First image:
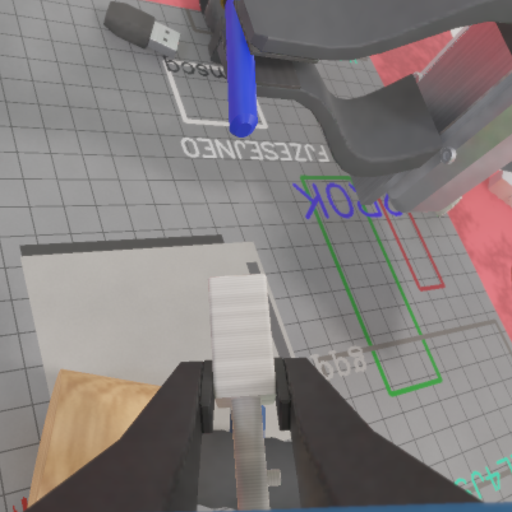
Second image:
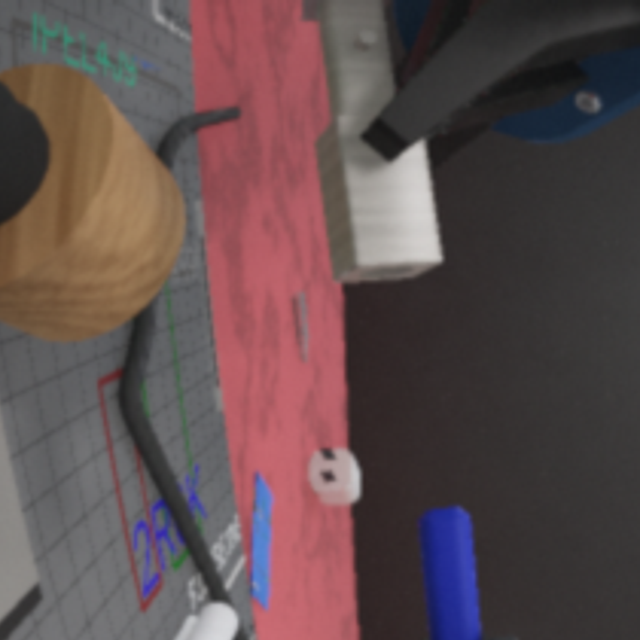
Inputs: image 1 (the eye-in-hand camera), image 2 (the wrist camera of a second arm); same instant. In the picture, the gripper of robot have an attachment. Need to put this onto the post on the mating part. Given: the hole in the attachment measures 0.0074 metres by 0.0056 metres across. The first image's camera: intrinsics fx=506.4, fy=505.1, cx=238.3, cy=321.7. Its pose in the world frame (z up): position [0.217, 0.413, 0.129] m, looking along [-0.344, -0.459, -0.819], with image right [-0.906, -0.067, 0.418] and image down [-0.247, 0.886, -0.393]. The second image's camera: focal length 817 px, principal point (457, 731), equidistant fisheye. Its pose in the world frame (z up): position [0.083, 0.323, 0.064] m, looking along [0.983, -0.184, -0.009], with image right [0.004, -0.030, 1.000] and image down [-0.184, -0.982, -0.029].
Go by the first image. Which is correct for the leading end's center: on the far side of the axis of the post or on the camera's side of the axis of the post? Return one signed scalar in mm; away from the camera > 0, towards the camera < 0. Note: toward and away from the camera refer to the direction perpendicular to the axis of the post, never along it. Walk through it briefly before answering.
The first image: leading end at (237, 287), post at (243, 130)
The second image: leading end at (386, 272), post at (442, 509)
Let g be the gap along the axis, d the offset away from the first image's camera, and s the offset to the right in the first image
s ≈ -2.3 mm
In the first image it looks 26.8 mm out along the axis: 0.75 g + 0.66 d + 0.01 s = 26.8
In the second image it looks 32.7 mm out along the axis: 1.0 g - 0.02 d - 0.04 s = 32.7
Solving: g = 32.7 mm, d = 3.5 mm
So: 3.5
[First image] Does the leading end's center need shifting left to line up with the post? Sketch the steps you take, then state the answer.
Leading end at (237, 287), post at (243, 130)
Gap along the axis ≈ 32.7 mm
Pushed straight on, it lands at (232, 143)
Its miss has a component of 11.6 px left
Scale that way ≈ 4.93 px/mm
Offset = 11.6 / 4.93 = 2.4 mm
So: No
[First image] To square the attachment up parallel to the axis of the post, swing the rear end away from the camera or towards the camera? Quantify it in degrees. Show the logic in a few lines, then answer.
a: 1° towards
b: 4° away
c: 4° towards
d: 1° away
If it were straight, the attachment would be seen about 65° from end-on
It's seen about 69° from end-on
Its rear end leans 69 - 65 = 4° away from the camera, so its leading end points towards the camera
So: c
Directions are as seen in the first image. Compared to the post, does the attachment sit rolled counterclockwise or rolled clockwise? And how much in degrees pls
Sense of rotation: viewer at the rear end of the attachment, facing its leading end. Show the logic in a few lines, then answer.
Across its leading end, its midline runs from (209, 289) to (264, 285)
Matched to the post, that would run from (211, 284) to (261, 289)
So it's rolled about 25° counterclockwise
So: Counterclockwise, 25°
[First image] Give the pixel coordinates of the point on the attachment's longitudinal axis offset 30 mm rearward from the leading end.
(249, 455)
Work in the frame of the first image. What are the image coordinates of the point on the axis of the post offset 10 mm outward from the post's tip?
(245, 171)
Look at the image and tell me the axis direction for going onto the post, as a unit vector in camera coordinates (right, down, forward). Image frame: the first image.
[-0.03, -0.93, 0.36]
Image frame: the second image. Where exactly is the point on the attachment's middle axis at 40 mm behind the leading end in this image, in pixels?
(350, 15)
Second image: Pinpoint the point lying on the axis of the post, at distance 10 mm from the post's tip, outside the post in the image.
(435, 434)
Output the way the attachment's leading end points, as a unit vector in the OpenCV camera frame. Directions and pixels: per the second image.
[0.13, 0.92, 0.37]
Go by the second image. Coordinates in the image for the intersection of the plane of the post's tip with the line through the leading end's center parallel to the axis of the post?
(410, 512)
